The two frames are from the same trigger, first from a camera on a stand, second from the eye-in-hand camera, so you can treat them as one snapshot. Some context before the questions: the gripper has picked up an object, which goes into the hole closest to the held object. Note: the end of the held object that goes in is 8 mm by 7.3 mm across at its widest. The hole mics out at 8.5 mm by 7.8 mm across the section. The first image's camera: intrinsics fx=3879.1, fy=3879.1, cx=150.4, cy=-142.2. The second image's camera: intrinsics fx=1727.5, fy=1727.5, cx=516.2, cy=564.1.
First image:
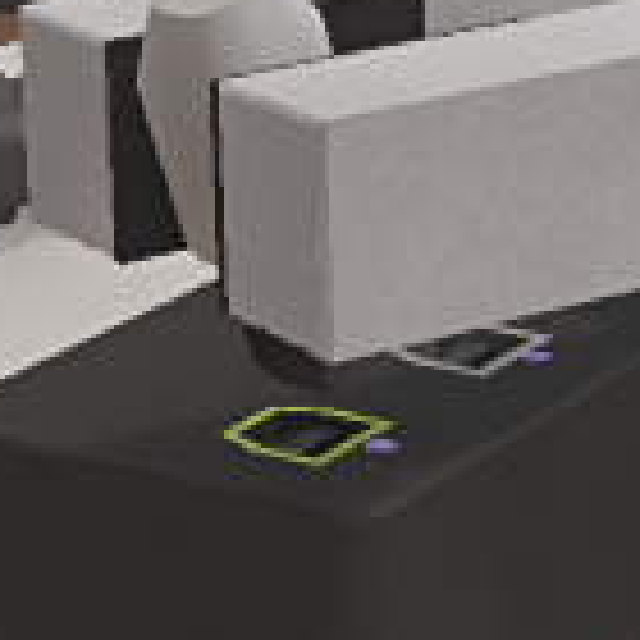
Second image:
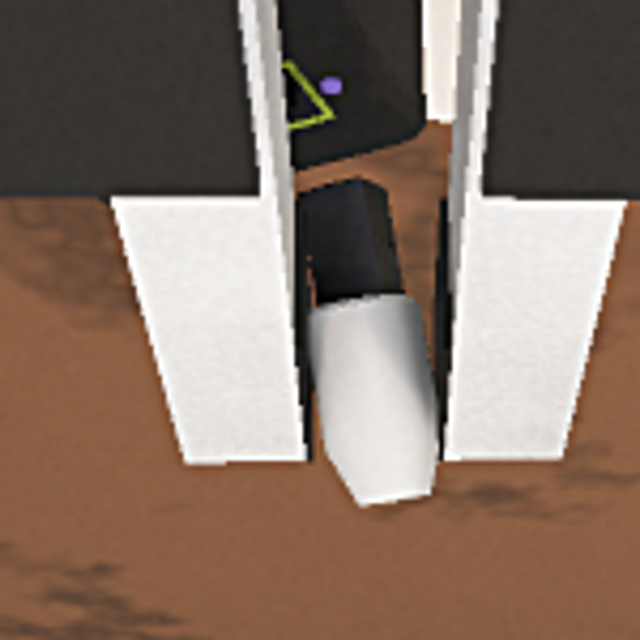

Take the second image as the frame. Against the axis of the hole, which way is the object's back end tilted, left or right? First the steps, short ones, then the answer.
Tip at [340, 189]
30 mm back along its center line: [391, 481]
If it were straight, that would be at [346, 460]
The difference has a component of 48.2 px right
At about 10.19 px/mm, that's 48.2 / 10.19 = 4.7 mm
Its back end leans asin(4.7 / 30) = 9° that way, so its tip points left
=> Right
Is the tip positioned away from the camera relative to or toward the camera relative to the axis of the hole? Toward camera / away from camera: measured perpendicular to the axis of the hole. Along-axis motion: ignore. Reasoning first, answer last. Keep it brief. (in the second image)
The second image: tip at [340, 189], hole at [271, 101]
The first image: tip at [319, 351], hole at [301, 432]
Let g be the gap along the axis, d the offset away from the second image's camera, and s the offset to the right in the second image
s ≈ 6.7 mm
In the second image it looks 8.4 mm out along the axis: 0.81 g + 0.58 d - 0.01 s = 8.4
In the first image it looks 1.3 mm across the axis (right is positive): -0.86 d + 0.52 s = 1.3
Solving: g = 8.6 mm, d = 2.5 mm
=> Away
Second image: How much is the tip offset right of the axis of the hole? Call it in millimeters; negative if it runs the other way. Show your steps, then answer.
Tip at [340, 189], hole at [271, 101]
Gap along the axis ≈ 8.6 mm
Pushed straight in, it lands at [338, 117]
Its miss has a component of 66.6 px right
Scale that way ≈ 9.88 px/mm
Offset = 66.6 / 9.88 = 6.7 mm
=> +6.7
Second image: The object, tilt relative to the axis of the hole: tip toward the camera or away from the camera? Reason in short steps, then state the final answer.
If it were straight, the object would be seen about 57° from end-on
It's seen about 79° from end-on
Its back end leans 79 - 57 = 22° away from the camera, so its tip points toward the camera
=> Toward
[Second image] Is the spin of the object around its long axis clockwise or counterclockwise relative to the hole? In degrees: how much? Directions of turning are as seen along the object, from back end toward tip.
4 degrees clockwise
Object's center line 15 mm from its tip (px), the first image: [268, 182]
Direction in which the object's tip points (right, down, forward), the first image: [0.25, 0.83, 0.49]
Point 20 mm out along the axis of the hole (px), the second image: [273, 274]
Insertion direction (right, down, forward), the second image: [-0.06, -0.94, 0.35]
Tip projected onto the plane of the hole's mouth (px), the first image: [319, 467]
